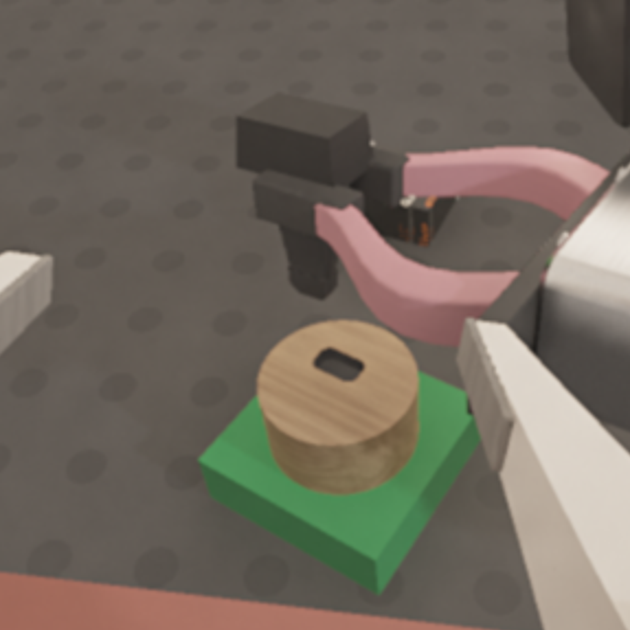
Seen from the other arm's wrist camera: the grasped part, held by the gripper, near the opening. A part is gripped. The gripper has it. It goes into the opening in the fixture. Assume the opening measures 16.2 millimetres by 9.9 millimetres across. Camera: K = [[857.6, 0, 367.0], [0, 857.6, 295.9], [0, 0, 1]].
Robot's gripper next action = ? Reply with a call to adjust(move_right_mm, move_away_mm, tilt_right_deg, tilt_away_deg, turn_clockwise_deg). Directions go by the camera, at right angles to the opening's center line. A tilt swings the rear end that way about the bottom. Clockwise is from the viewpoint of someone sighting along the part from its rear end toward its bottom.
adjust(4.4, -7.8, -3, -9, 2)
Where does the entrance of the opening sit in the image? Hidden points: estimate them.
(338, 364)
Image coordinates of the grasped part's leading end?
(314, 292)
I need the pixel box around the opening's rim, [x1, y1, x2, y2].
[312, 347, 365, 382]
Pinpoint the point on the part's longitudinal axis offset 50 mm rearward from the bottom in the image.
(303, 134)
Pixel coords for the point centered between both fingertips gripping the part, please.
(290, 174)
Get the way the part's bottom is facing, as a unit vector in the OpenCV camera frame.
[0.02, 0.82, 0.58]
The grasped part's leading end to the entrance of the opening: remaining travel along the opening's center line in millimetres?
24 mm
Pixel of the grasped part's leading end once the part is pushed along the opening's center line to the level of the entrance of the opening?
(322, 347)
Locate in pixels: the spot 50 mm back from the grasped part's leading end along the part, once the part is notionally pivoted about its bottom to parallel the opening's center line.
(295, 150)
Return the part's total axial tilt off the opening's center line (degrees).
10 degrees
